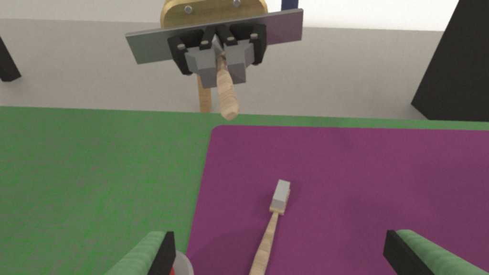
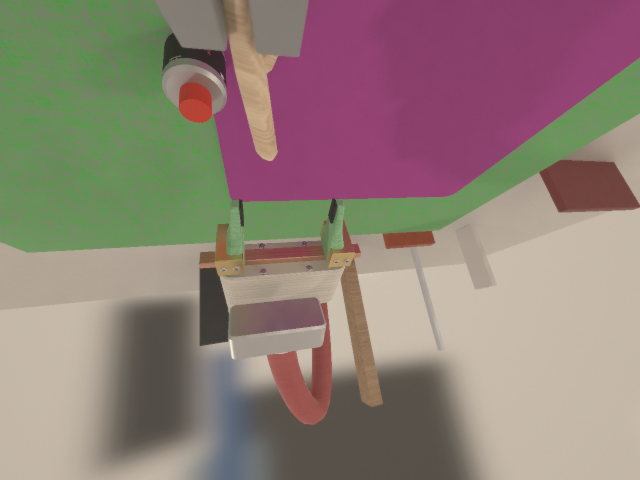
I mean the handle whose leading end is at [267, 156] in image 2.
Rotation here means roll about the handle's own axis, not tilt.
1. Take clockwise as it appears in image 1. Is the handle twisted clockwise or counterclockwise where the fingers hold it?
counterclockwise

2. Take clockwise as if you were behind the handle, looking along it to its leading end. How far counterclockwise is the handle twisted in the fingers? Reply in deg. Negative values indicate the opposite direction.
-22

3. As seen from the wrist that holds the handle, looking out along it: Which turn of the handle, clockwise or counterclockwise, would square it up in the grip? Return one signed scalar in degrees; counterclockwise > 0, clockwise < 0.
22
